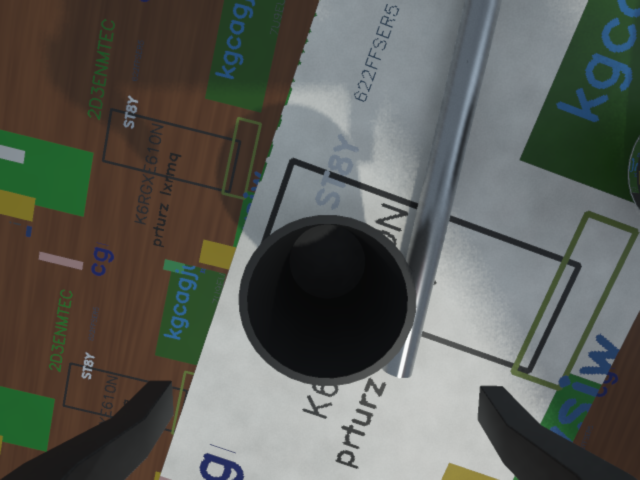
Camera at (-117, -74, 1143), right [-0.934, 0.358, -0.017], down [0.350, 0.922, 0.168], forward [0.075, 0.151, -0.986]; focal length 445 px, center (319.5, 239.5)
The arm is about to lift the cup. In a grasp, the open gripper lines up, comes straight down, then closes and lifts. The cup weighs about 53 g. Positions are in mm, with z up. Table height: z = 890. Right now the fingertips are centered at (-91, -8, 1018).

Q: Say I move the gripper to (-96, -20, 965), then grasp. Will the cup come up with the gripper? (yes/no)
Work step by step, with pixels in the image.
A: Open fingertips: (218, 304) and (441, 307)
Their height above the table: 75 mm
Way in: clear.
The fingers overlap it by 6 mm from their tips.
Width at the pads: 71 mm
Once gripped, the pads press on it head-on.
Weight: about 53 g
Center of mass: (327, 276), 3 mm horizontally from the middle of where it's gripped
The pads can hold that.
Answer: yes

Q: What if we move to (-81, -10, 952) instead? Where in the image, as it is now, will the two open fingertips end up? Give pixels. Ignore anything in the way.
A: (202, 326) and (408, 329)

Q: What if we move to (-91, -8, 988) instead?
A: (200, 356) and (451, 360)

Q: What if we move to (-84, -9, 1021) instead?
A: (147, 408) and (459, 413)

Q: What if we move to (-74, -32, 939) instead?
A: (177, 279) and (372, 282)
